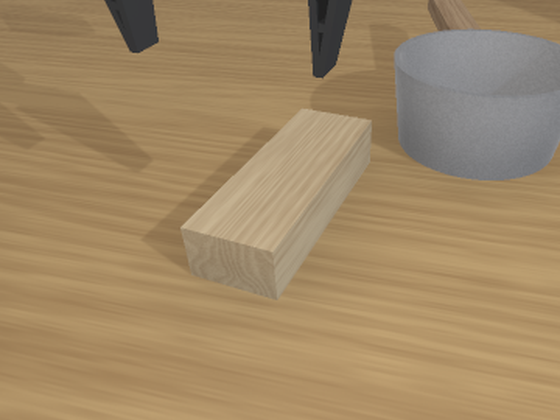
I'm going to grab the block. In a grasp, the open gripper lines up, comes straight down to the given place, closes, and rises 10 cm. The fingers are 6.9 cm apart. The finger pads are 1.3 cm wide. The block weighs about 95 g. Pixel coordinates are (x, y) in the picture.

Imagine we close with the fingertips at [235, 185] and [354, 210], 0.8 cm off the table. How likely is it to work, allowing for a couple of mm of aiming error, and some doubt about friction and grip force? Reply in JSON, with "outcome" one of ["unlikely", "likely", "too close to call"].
{"outcome": "likely"}
